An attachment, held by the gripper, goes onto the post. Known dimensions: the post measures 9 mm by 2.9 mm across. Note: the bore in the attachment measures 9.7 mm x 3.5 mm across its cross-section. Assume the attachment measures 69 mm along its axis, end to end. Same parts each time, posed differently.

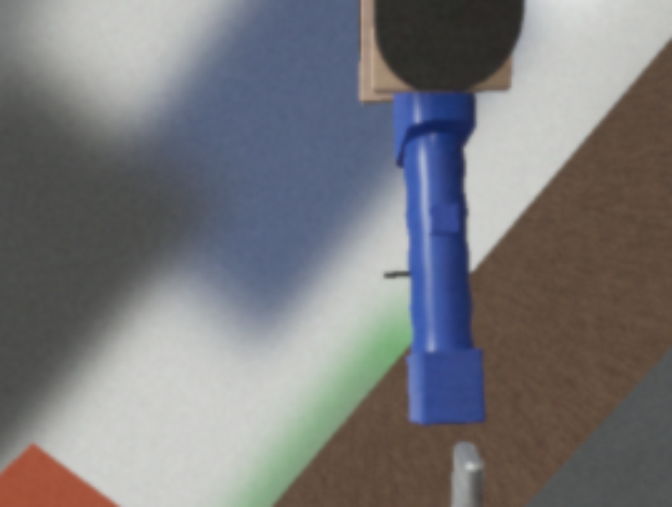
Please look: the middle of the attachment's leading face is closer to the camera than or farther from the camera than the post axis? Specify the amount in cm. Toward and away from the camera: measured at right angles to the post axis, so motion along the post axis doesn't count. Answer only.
farther, 0.26 cm

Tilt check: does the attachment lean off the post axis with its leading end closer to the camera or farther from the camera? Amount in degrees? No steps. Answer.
closer, 18°

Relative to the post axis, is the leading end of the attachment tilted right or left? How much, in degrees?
right, 5°
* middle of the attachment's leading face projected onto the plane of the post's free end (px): (445, 443)
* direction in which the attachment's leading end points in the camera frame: [0.04, 1.00, -0.05]

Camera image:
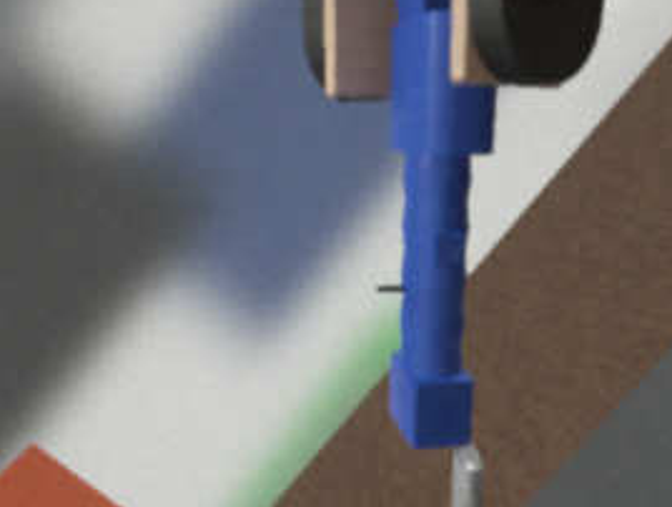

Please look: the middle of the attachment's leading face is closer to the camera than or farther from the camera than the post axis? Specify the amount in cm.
farther, 0.66 cm

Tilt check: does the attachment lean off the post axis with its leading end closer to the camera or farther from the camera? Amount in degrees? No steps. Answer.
farther, 2°

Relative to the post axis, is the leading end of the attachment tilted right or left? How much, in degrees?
0°
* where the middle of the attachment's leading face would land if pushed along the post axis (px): (427, 432)
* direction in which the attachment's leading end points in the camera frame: [0.01, 0.95, 0.30]

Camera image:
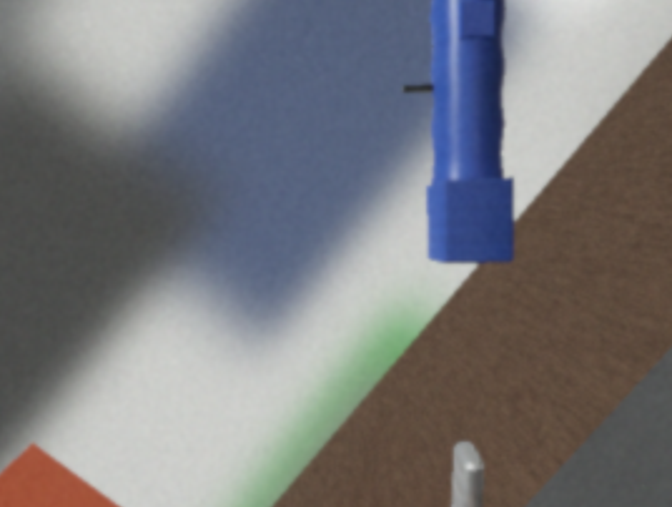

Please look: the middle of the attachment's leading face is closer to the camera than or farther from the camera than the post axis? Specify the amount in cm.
closer, 0.17 cm

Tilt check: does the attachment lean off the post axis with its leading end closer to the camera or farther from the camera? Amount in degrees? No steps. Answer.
closer, 6°

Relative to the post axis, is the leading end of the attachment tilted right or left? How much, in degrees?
right, 2°
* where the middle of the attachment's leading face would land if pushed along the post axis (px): (459, 456)
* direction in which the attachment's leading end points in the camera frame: [0.03, 0.99, 0.16]

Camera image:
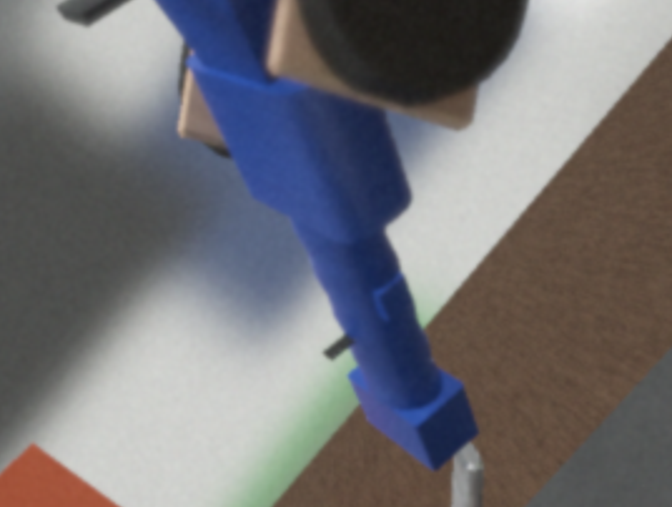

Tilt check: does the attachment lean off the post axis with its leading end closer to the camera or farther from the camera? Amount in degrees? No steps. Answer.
farther, 31°

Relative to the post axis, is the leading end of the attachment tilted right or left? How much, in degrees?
right, 15°
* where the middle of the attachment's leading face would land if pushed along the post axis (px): (421, 451)
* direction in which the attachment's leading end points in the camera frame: [0.35, 0.68, 0.65]

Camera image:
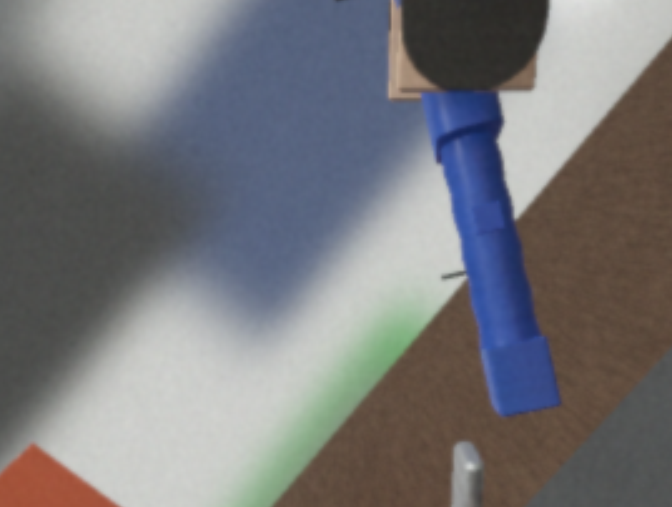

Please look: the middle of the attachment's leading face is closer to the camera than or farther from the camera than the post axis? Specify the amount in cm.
farther, 1.04 cm

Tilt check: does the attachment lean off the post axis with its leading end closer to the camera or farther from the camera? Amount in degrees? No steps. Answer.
closer, 12°

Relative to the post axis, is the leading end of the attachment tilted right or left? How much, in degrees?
right, 15°
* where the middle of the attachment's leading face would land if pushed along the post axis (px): (523, 429)
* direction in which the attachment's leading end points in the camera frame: [0.22, 0.98, 0.01]

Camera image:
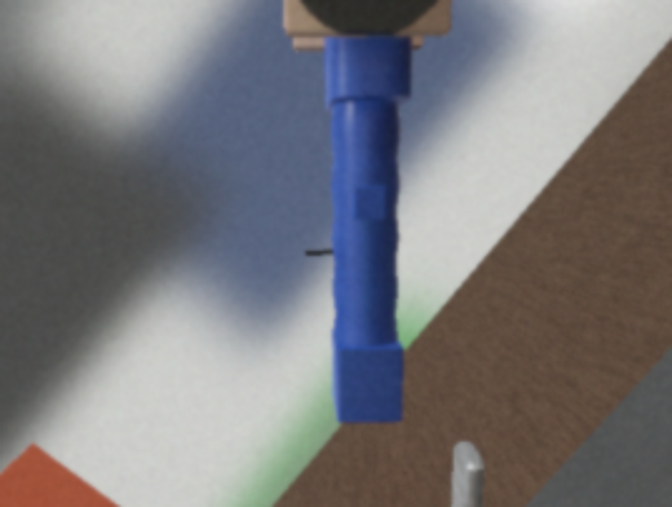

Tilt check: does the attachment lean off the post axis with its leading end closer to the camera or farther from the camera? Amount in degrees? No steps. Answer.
closer, 3°

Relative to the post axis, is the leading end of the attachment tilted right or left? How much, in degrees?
0°
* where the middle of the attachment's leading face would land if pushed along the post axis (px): (364, 451)
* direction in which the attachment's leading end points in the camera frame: [0.02, 0.97, 0.22]
